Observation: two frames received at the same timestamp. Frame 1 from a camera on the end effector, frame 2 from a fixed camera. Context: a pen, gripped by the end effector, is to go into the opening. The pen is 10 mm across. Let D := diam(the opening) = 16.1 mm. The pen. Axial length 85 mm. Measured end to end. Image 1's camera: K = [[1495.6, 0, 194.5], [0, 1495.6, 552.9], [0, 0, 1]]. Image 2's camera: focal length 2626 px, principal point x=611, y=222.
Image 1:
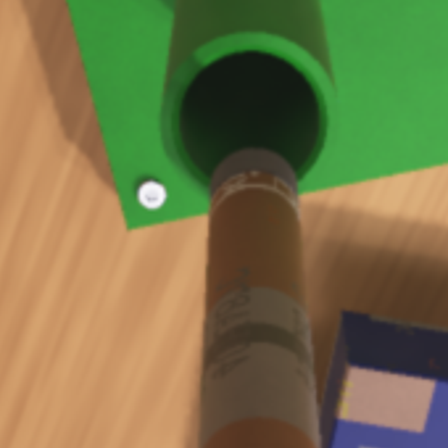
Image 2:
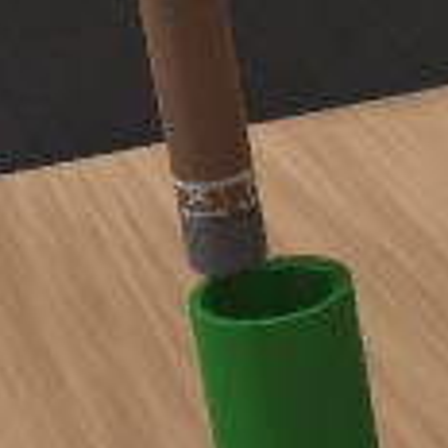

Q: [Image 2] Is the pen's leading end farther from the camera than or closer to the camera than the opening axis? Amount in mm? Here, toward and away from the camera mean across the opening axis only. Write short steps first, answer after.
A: Image 2: leading end at x=229, y=264, opening at x=270, y=288
Image 1: leading end at x=253, y=188, opening at x=249, y=124
Let g be the gap along the axis, d the offset away from image 2's camera, and s the offset to the right in image 2
s ≈ -4.3 mm
In image 2 it looks 3.9 mm out along the axis: 0.92 g + 0.4 d = 3.9
In image 1 it looks 7.0 mm out along the axis: 0.31 g + 0.76 d - 0.57 s = 7.0
Solving: g = 2.0 mm, d = 5.2 mm
Answer: farther, 5.2 mm
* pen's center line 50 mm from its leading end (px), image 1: x=257, y=394
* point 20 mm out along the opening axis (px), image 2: x=244, y=138
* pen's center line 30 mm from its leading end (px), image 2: x=189, y=37
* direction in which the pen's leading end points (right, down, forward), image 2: [0.10, 0.91, 0.39]
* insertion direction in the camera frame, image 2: [0.10, 0.91, 0.39]
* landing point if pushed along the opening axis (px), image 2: x=232, y=278
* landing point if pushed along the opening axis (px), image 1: x=253, y=182
